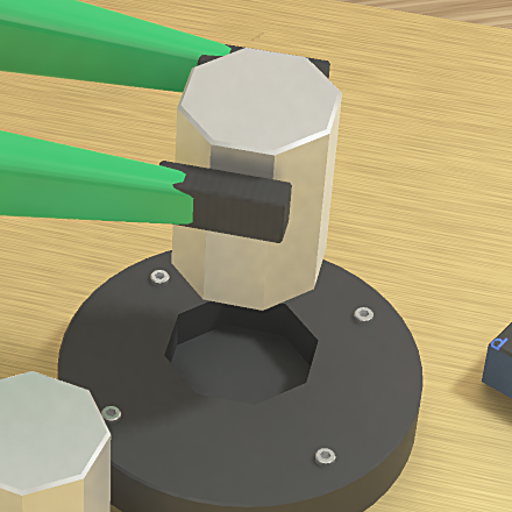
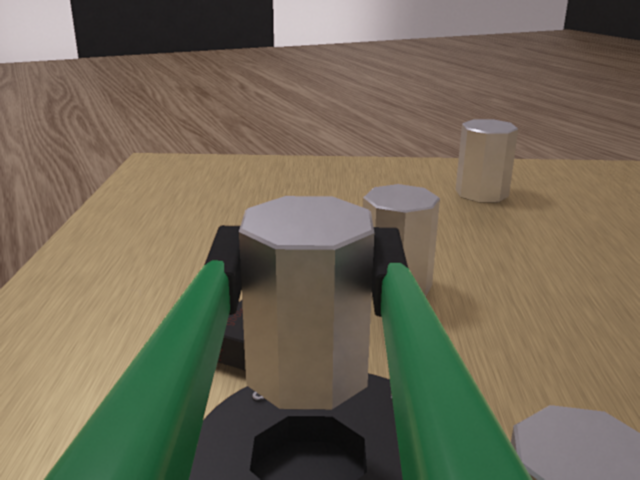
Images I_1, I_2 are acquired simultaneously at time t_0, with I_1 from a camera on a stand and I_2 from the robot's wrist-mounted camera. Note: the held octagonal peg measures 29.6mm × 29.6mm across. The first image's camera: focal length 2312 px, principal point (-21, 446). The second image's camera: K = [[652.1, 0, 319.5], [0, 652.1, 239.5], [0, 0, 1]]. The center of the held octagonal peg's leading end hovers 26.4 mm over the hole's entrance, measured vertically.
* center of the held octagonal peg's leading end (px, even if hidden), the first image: (248, 257)
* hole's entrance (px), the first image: (241, 347)
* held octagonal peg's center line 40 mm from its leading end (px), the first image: (259, 107)
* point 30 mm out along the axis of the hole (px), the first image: (248, 246)
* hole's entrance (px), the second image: (308, 453)
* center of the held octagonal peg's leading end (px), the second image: (307, 373)
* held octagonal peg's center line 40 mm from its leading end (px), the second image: (307, 228)
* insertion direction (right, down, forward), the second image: [-0.01, 0.91, 0.42]
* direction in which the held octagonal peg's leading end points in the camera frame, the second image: [-0.01, 0.91, 0.42]
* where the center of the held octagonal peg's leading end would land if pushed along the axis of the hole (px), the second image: (307, 453)
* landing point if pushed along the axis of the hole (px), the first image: (242, 346)
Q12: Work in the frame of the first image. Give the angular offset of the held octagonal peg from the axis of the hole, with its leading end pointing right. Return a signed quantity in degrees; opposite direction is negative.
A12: 0
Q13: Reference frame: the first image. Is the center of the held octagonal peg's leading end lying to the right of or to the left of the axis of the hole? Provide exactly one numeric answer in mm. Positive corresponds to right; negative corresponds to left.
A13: 0.2
